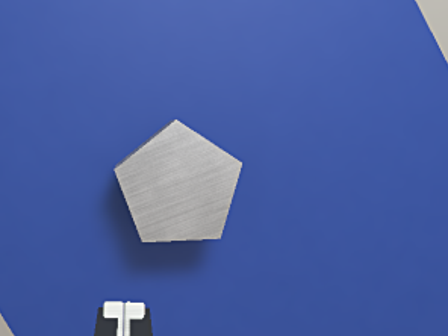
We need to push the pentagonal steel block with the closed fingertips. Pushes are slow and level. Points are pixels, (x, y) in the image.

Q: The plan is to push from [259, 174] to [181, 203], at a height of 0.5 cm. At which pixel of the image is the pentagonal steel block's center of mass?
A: [176, 183]

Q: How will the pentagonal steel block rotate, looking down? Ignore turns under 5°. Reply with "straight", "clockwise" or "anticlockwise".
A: clockwise
